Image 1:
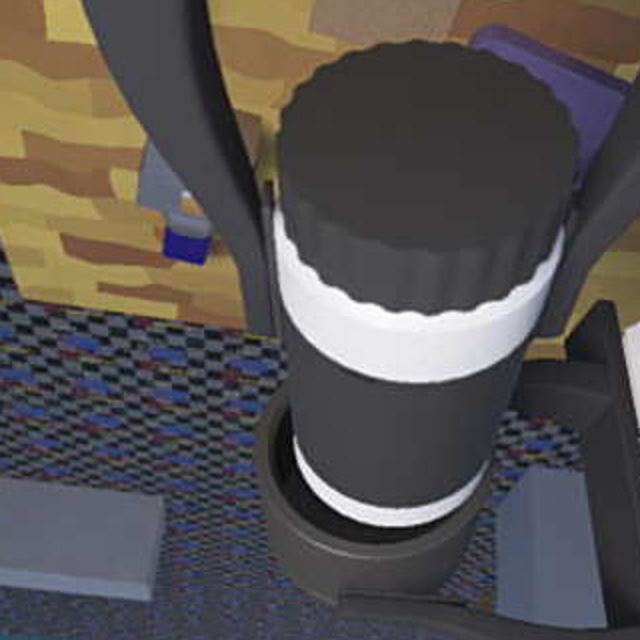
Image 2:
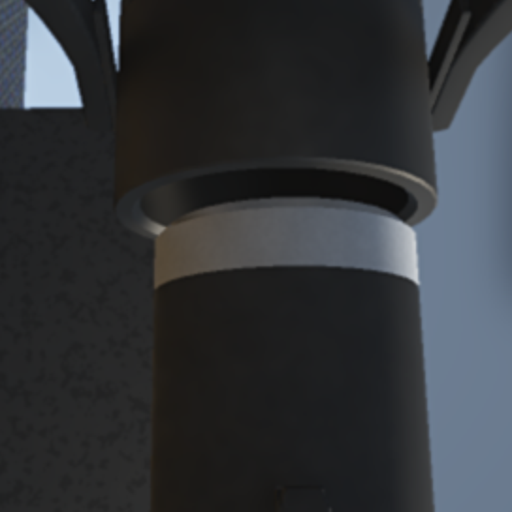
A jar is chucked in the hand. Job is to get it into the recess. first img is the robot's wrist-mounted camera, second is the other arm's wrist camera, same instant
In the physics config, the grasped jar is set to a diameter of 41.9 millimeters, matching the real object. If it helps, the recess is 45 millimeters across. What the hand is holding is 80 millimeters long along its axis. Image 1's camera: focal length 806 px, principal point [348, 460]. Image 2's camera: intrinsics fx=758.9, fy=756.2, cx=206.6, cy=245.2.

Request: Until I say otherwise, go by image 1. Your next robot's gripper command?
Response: Move the jar 0.0035 m to the left. Then guide it straight in.
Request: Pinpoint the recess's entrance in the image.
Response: [374, 444]
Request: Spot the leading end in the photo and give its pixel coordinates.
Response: [391, 441]
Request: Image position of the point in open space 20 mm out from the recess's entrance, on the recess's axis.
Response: [379, 396]
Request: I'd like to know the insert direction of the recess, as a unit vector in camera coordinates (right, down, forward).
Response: [-0.01, 0.47, 0.88]
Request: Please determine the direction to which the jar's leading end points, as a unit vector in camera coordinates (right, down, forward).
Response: [-0.01, 0.47, 0.88]
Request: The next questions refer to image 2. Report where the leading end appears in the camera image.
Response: [282, 232]
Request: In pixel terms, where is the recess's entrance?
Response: [272, 215]
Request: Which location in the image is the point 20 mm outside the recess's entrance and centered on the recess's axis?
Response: [275, 332]
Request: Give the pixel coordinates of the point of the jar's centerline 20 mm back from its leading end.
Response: [285, 354]
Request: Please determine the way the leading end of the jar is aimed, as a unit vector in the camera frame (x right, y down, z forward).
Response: [0.00, -0.97, 0.25]
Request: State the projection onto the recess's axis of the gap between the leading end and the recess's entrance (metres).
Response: 0.0039
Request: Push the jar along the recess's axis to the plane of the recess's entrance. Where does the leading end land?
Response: [282, 210]
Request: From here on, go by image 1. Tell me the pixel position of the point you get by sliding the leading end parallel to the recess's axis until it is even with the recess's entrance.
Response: [390, 449]
